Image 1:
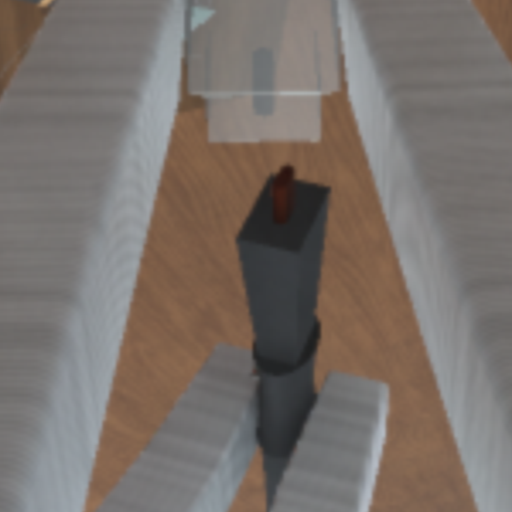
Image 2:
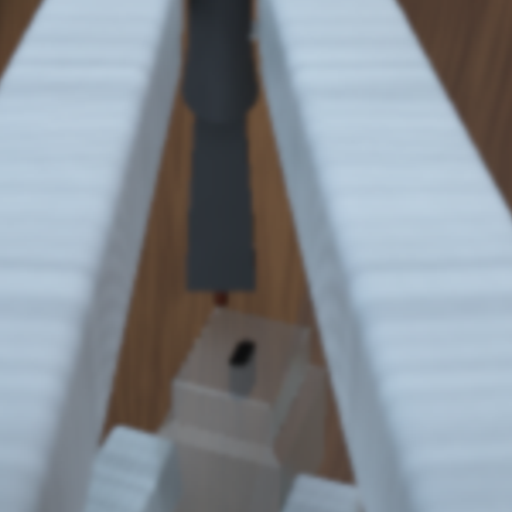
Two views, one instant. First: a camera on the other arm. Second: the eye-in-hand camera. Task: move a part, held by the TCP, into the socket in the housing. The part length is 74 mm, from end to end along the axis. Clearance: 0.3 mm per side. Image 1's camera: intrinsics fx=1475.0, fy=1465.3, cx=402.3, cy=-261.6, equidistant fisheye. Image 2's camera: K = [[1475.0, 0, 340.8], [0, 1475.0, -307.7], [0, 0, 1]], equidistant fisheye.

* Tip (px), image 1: (283, 176)
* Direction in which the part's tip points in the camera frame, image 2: [-0.04, 0.95, 0.30]
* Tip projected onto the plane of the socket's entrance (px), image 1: (282, 109)
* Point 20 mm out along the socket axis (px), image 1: (268, 247)
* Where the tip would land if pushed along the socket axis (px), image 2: (222, 356)
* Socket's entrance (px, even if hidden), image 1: (264, 102)
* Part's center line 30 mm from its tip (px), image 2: (220, 43)
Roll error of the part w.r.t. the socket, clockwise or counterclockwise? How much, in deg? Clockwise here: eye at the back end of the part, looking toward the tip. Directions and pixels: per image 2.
Can't tell exactly from this view: probably between 9° counterclockwise and 40° counterclockwise. I'd look again from closer, or from another side.
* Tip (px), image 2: (221, 295)
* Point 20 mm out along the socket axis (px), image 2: (241, 206)
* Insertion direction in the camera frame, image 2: [-0.03, 0.95, 0.31]
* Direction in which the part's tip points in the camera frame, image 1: [0.04, -0.91, -0.42]
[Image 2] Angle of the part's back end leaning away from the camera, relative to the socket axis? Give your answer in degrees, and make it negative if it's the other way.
+1
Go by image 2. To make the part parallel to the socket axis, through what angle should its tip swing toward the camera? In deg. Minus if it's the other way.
-1
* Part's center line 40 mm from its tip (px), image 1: (288, 420)
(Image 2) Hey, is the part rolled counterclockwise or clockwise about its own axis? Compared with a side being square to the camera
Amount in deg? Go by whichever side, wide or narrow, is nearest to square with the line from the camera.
Can't tell exactly from this view: probably between 25° clockwise and 7° counterclockwise. A closer look or another angle would help.
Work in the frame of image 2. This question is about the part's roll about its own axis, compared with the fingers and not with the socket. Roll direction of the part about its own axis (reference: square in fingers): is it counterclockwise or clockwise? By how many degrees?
Can't tell exactly from this view: probably between 9° clockwise and 22° counterclockwise. I'd look again from closer, or from another side.
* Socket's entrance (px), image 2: (242, 353)
